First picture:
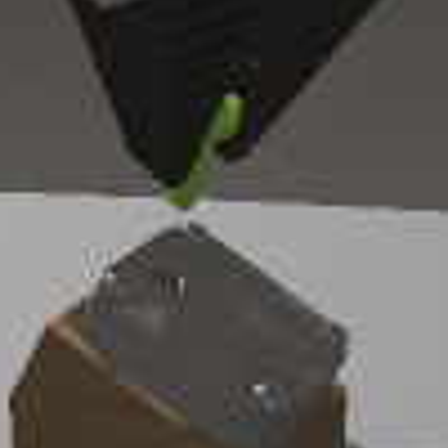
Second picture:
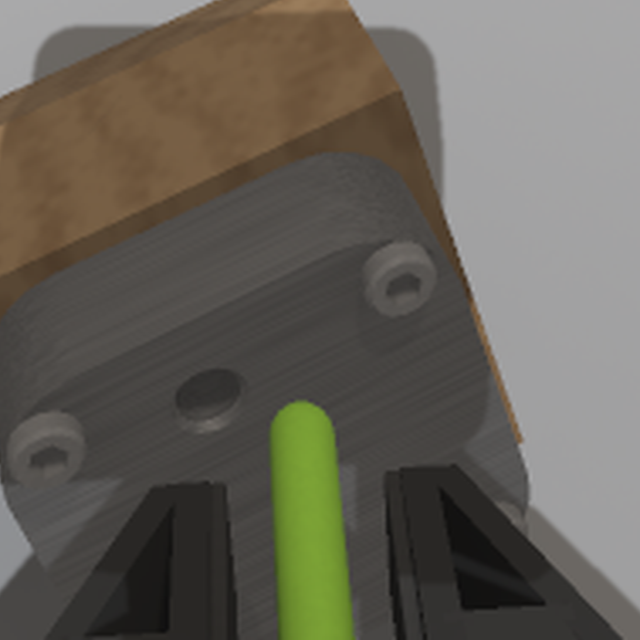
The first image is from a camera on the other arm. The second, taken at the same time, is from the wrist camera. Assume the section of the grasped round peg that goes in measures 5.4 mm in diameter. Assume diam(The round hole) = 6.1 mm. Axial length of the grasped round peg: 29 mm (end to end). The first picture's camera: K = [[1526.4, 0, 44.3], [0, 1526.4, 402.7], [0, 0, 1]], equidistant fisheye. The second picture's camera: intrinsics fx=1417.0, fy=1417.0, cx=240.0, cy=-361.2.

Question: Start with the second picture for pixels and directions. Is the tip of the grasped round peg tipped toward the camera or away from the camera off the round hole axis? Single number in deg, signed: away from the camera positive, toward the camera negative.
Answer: +4

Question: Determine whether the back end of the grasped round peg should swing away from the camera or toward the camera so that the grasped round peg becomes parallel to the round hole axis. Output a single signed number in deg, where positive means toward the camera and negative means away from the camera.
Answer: -4

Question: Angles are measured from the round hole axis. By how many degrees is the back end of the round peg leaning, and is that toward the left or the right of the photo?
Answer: 13°, toward the left.

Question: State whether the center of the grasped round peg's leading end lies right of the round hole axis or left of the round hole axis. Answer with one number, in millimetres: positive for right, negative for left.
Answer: +7

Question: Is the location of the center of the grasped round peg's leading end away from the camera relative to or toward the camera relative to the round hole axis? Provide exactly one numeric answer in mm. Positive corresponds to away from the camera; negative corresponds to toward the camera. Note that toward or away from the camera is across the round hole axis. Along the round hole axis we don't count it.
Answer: -7
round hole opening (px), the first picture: (168, 277)
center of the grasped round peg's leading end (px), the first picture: (180, 208)
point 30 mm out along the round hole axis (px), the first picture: (231, 164)
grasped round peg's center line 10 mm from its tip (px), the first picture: (191, 172)
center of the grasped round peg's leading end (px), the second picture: (299, 411)
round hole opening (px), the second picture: (209, 400)
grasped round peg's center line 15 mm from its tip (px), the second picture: (312, 583)
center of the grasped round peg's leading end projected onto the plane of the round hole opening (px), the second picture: (263, 313)
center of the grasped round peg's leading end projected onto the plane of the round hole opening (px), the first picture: (159, 247)
